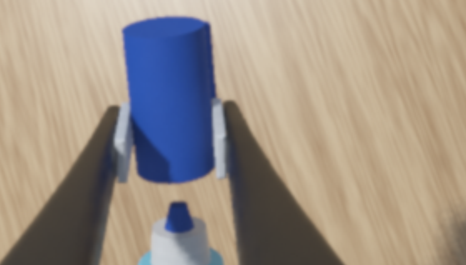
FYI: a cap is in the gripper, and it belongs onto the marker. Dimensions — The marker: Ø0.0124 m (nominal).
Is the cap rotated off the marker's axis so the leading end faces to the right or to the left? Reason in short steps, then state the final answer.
Leading end at (176, 168)
20 mm back along its center line: (167, 73)
If it were straight, that would be at (171, 72)
The difference has a component of 4.3 px to the left
At about 5.04 px/mm, that's 4.3 / 5.04 = 0.9 mm
Its back end leans asin(0.9 / 20) = 3° that way, so its leading end points to the right
=> Right
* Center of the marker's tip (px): (178, 204)
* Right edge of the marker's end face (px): (187, 203)
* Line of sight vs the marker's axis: 67°
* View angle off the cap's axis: 67°
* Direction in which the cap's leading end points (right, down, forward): [0.09, 0.97, 0.21]
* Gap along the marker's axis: 7.6 mm
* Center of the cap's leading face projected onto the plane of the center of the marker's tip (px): (178, 203)
